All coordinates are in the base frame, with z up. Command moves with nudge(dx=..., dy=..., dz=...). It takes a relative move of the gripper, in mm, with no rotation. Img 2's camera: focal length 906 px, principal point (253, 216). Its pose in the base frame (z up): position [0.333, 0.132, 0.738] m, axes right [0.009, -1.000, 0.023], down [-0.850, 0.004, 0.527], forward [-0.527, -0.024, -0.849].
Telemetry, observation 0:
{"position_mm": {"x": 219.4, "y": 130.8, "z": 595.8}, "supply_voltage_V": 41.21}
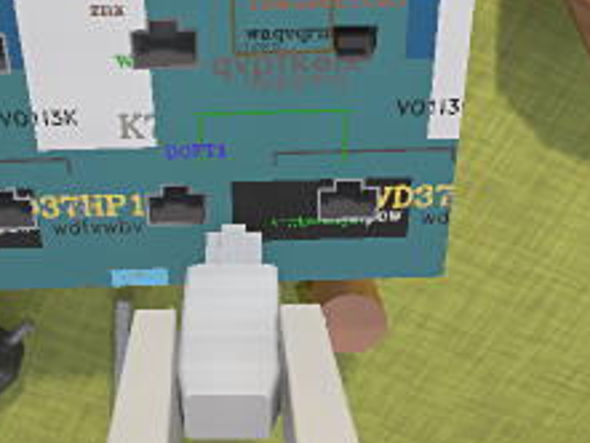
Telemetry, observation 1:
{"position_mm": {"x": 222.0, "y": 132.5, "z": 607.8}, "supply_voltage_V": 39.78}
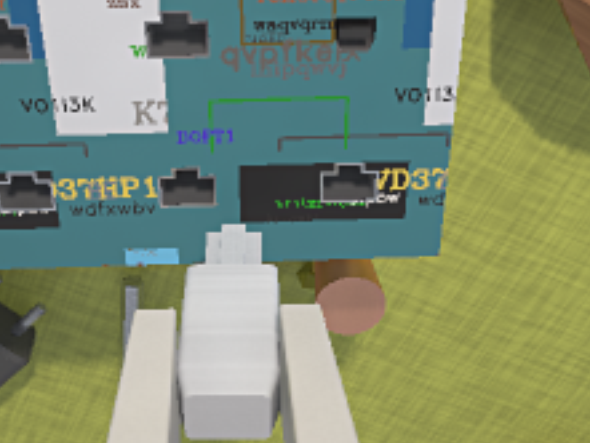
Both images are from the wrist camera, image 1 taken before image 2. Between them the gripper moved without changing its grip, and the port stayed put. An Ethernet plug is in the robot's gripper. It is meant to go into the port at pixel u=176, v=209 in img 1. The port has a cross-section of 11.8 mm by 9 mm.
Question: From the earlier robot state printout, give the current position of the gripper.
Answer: {"x": 222.0, "y": 132.5, "z": 607.8}

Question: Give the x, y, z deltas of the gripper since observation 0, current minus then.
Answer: {"x": 2.6, "y": 1.7, "z": 12.0}
